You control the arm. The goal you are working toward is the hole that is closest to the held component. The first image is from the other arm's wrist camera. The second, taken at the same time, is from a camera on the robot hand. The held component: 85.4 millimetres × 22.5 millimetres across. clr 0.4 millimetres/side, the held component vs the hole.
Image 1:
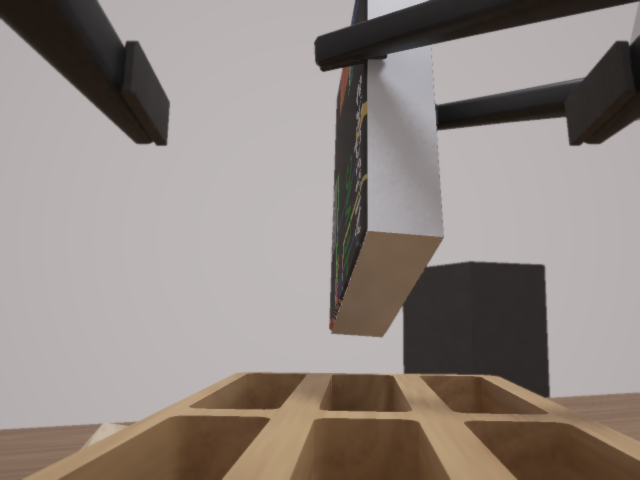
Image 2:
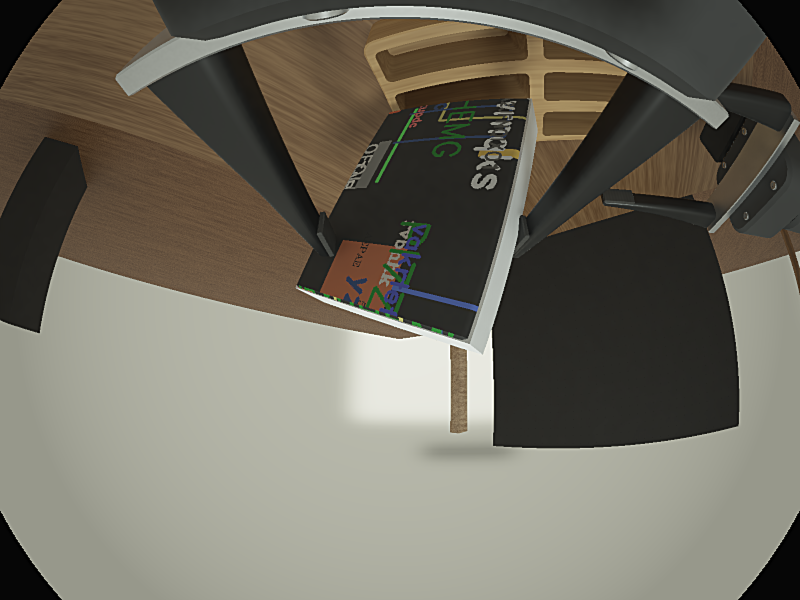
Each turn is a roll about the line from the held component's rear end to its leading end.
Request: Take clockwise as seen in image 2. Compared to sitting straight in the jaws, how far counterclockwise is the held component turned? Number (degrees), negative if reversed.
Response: 29
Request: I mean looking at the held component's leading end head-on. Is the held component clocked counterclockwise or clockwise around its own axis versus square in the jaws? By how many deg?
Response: Clockwise, 29°
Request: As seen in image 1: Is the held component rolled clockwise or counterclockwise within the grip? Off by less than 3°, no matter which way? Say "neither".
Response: Clockwise
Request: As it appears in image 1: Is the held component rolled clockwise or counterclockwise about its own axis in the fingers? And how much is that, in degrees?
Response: Clockwise, 29°
